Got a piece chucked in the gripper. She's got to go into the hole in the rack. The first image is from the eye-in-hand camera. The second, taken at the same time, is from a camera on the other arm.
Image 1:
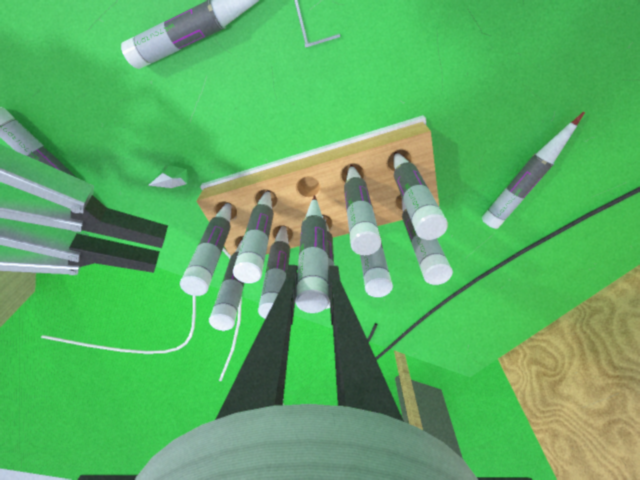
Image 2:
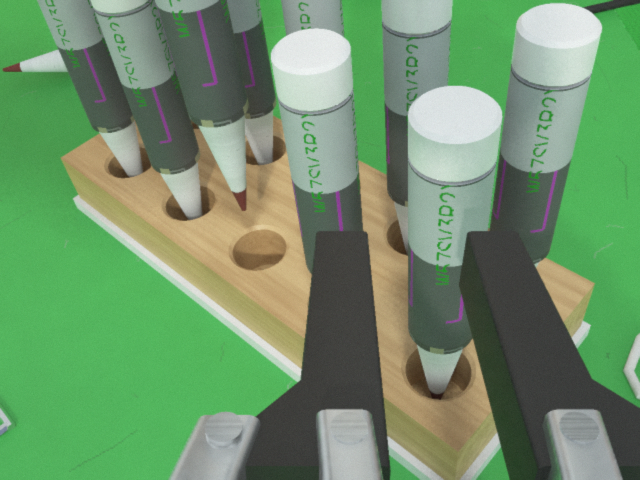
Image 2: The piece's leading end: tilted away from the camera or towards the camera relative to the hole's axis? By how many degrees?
0 deg
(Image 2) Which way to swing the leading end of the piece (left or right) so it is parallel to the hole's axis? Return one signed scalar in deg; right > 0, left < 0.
0
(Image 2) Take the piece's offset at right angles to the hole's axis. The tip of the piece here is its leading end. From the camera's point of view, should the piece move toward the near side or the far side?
Toward the near side.
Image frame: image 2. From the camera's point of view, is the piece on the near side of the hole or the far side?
The far side.
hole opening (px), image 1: (308, 187)
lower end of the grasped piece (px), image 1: (314, 196)
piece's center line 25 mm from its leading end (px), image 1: (314, 212)
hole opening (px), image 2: (258, 247)
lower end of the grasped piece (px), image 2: (244, 209)
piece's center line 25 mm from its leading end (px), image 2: (230, 154)
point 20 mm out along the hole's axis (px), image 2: (249, 208)
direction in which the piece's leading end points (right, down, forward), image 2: [0.09, 0.67, 0.73]
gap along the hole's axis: 15 mm
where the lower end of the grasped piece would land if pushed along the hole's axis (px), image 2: (251, 238)
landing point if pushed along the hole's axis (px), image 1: (314, 187)
